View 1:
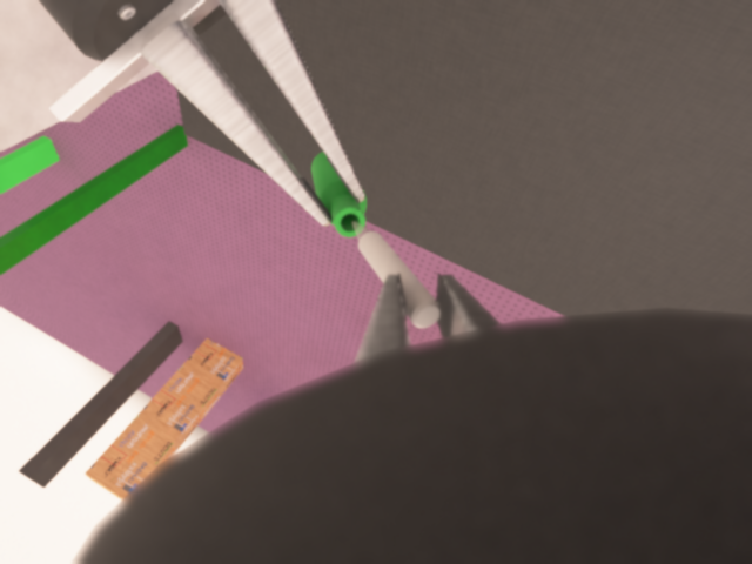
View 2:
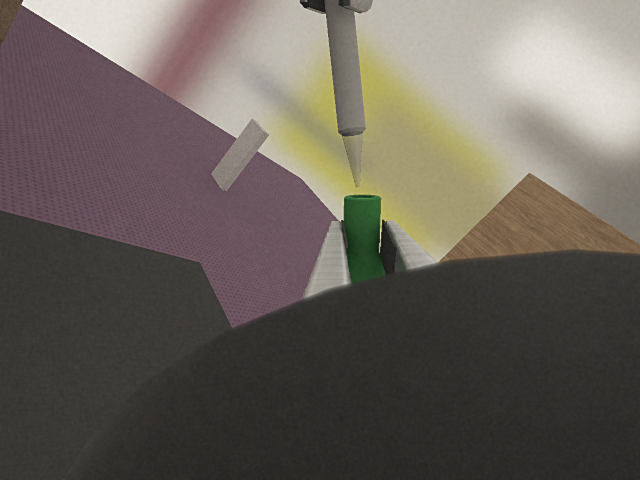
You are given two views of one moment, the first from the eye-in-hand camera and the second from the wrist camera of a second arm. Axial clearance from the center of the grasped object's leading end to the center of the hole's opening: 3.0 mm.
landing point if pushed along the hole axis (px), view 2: (357, 196)
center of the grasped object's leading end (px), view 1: (354, 222)
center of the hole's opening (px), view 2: (362, 196)
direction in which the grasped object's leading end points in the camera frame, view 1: [-0.33, -0.52, 0.79]
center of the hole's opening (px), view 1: (350, 222)
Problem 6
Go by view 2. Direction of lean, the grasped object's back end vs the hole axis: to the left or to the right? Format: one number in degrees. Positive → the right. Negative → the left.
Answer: -7
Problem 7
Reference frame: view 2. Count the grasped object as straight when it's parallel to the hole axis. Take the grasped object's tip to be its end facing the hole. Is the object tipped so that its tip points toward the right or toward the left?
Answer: Its tip points toward the right.
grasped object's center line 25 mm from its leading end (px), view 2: (349, 106)
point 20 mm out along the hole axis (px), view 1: (357, 241)
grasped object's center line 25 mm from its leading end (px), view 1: (378, 252)
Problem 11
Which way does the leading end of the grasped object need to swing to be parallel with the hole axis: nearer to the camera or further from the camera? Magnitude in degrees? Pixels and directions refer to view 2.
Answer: further, 10°
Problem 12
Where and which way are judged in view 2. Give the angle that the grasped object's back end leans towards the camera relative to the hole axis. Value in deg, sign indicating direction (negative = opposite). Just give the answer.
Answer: -10
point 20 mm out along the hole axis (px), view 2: (363, 131)
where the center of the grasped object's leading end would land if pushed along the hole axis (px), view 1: (353, 220)
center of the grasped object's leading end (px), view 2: (357, 187)
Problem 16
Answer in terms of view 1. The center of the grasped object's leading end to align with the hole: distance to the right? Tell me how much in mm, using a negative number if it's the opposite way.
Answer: -1.5
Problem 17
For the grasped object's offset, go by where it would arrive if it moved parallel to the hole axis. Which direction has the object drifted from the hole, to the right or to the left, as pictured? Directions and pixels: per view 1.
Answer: It has drifted to the right.
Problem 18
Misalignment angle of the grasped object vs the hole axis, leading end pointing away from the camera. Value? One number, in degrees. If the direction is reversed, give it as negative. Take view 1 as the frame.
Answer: -8
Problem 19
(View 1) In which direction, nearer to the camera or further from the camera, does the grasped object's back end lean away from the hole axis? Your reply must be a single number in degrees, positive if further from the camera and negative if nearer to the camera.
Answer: 8
